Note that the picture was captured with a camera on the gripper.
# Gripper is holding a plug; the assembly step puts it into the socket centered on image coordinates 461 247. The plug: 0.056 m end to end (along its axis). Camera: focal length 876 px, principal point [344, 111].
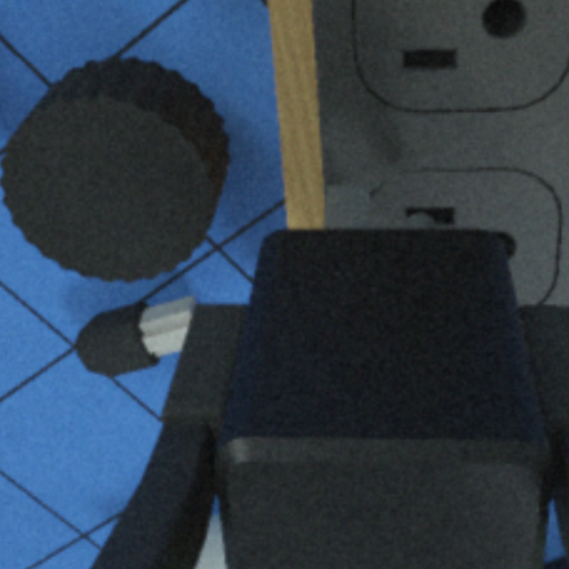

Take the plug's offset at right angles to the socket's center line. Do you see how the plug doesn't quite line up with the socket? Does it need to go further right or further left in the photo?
It needs to go further right.

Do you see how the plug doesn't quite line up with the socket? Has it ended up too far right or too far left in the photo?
It's ended up too far left.

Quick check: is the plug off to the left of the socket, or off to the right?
It's off to the left.

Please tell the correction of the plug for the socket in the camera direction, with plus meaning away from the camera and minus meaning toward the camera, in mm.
+10.8 mm
